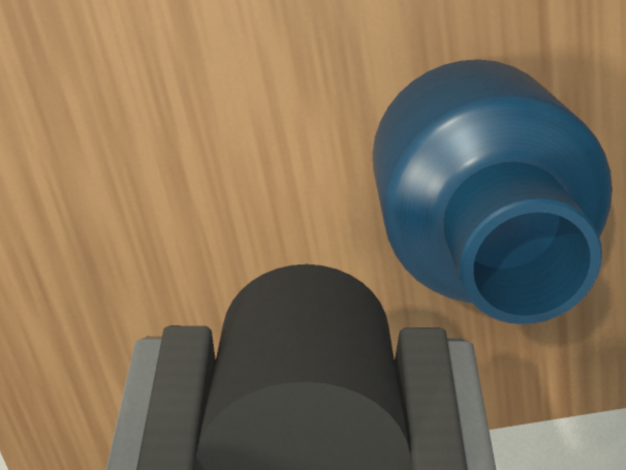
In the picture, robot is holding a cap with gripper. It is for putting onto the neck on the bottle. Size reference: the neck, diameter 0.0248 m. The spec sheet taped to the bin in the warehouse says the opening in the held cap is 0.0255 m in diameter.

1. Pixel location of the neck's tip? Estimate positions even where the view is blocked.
(531, 265)
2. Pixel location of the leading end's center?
(306, 336)
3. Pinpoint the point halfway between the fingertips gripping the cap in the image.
(305, 368)
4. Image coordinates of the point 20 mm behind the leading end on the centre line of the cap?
(304, 414)
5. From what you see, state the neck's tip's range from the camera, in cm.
12.8 cm
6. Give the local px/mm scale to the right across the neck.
5.9
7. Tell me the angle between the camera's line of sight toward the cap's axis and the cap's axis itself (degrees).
35.4
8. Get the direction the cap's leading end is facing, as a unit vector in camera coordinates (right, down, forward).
[-0.04, -0.38, 0.92]
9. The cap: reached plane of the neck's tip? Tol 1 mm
yes
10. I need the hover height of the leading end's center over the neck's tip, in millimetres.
0.2
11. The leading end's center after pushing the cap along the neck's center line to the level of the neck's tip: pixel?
(306, 335)
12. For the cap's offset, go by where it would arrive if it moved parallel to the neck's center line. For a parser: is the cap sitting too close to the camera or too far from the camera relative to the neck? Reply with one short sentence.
It is too far from the camera.
